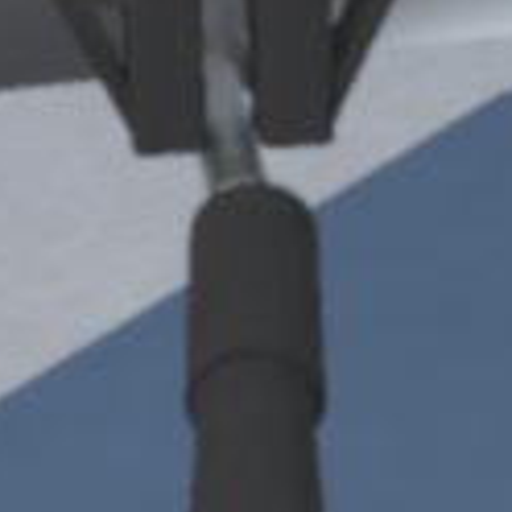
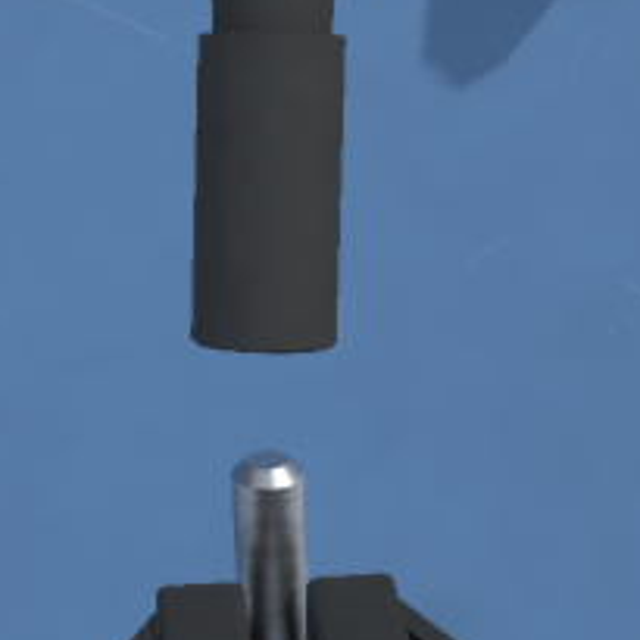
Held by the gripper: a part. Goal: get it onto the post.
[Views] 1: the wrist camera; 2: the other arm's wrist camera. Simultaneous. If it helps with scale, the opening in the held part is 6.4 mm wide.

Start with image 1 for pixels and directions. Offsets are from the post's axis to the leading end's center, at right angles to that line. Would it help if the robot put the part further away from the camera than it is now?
Yes
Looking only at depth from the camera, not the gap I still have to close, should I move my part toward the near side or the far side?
Toward the far side.
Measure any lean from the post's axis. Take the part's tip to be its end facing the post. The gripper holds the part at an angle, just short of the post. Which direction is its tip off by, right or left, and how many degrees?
Right, 7 degrees
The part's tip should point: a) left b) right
a
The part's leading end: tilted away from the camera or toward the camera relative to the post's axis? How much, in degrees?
toward, 13°
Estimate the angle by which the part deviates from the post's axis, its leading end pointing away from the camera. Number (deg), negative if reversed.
-13
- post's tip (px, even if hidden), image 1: [243, 213]
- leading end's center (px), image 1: [253, 233]
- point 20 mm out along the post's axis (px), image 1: [262, 295]
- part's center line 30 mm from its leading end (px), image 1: [255, 454]
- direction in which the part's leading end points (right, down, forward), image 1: [0.06, -0.65, 0.76]
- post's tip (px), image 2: [267, 459]
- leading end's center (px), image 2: [263, 344]
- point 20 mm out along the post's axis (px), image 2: [257, 222]
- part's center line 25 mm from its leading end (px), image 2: [272, 17]
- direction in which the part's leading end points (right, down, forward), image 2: [-0.02, 1.00, 0.09]
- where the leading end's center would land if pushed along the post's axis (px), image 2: [268, 471]
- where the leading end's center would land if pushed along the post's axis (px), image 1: [243, 191]
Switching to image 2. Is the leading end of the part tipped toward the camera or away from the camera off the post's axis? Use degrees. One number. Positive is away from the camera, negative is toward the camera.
-14
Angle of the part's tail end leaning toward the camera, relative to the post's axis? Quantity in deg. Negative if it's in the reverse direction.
-14
